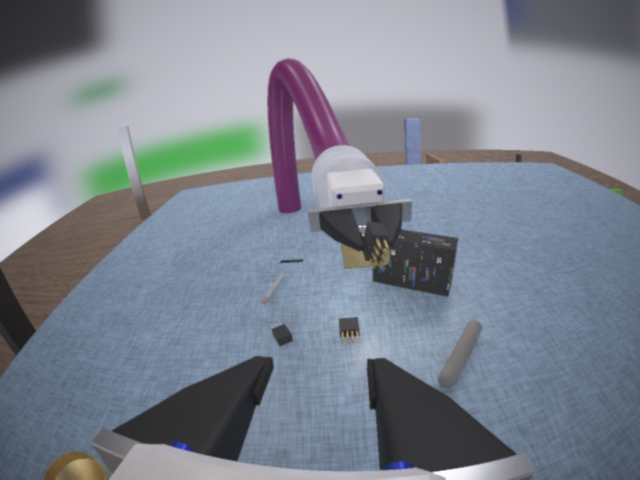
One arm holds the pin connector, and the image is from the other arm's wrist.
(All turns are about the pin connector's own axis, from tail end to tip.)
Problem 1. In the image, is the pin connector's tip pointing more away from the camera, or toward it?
Toward
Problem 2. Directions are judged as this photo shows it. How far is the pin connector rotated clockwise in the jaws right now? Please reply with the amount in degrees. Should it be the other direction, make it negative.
15.1
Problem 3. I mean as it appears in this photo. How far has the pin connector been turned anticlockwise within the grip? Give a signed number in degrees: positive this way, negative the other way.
-15.1
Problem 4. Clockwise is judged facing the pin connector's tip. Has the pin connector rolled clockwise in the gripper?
Yes
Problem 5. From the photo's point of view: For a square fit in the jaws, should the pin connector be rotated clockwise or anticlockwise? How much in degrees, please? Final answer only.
Anticlockwise, 15.1°
